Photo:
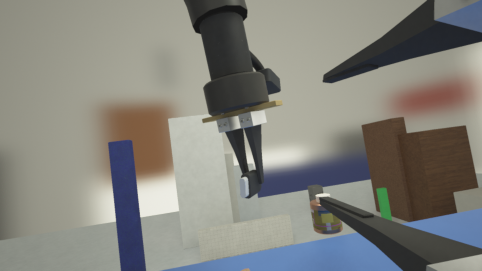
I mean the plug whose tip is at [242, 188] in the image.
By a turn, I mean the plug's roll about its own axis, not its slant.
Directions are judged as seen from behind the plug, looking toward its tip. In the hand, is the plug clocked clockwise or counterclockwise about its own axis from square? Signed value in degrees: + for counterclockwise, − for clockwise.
7

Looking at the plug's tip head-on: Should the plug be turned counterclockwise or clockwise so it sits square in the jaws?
counterclockwise

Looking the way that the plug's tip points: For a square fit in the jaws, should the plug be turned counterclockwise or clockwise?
clockwise
